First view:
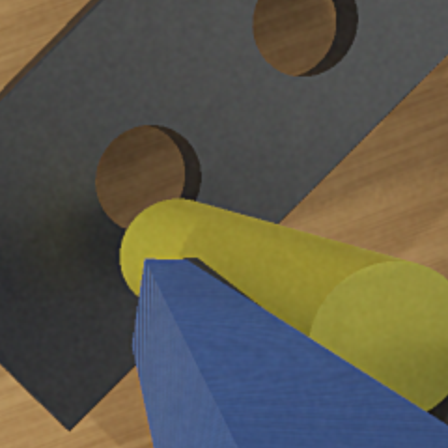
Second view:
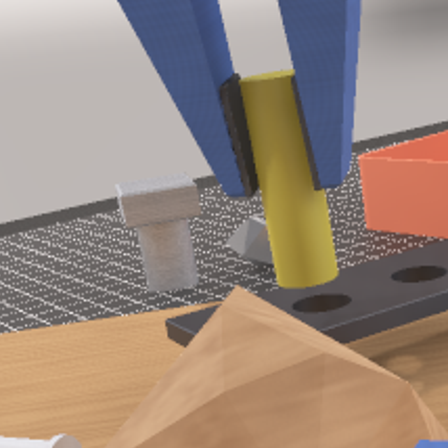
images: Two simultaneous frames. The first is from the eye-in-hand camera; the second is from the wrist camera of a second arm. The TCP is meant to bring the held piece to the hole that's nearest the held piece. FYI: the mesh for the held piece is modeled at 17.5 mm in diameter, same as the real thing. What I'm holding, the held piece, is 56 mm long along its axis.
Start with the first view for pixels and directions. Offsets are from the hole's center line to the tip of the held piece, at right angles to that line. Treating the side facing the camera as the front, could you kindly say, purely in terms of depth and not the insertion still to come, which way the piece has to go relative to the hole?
Toward the front

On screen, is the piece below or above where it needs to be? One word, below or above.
below

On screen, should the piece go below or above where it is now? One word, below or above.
above

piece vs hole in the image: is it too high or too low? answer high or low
low

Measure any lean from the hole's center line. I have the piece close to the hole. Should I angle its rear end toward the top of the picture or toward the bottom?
Top

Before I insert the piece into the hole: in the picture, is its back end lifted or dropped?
Dropped

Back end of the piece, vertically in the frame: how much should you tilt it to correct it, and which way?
2°, up
